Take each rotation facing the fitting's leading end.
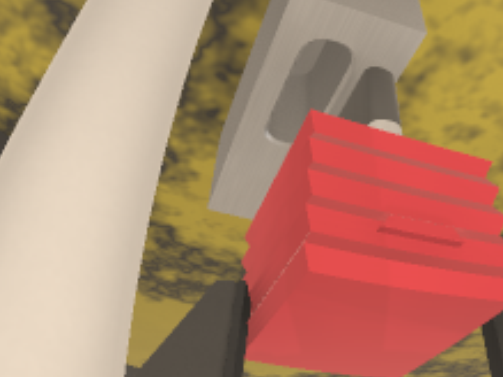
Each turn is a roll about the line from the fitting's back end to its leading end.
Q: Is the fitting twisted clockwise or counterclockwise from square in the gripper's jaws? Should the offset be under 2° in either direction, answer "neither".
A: counterclockwise
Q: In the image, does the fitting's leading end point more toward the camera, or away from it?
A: away
